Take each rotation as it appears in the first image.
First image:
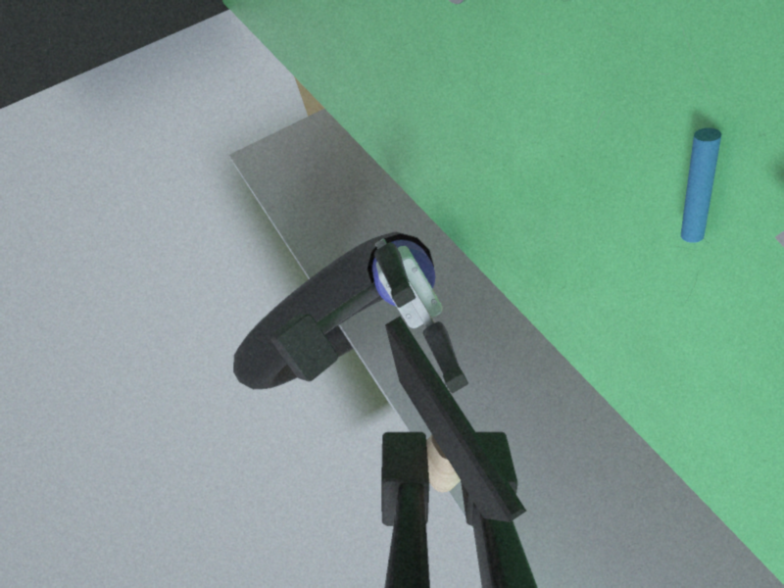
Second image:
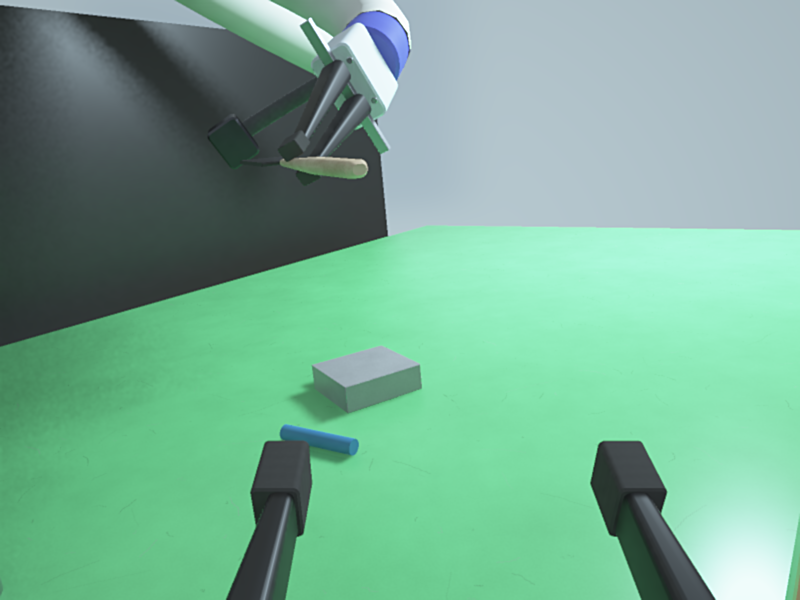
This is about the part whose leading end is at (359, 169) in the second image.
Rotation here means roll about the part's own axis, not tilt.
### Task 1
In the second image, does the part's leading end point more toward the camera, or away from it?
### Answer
toward

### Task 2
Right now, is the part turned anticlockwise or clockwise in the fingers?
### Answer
anticlockwise
